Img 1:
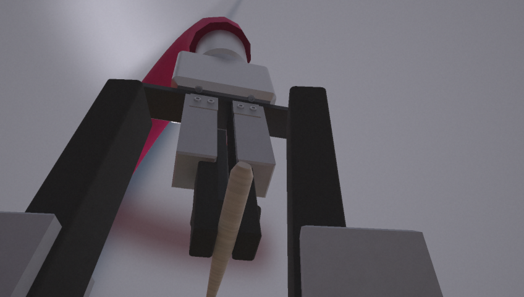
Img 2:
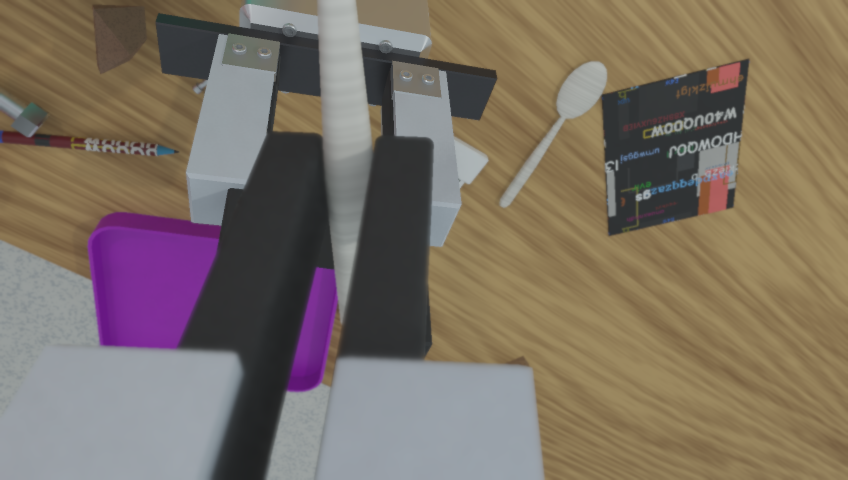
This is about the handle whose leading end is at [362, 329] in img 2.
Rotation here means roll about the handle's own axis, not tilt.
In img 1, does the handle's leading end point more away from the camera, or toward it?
toward
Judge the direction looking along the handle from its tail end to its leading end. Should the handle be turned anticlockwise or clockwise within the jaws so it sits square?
clockwise
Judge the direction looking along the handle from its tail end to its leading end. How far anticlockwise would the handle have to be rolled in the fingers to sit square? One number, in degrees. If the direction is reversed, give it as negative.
-22
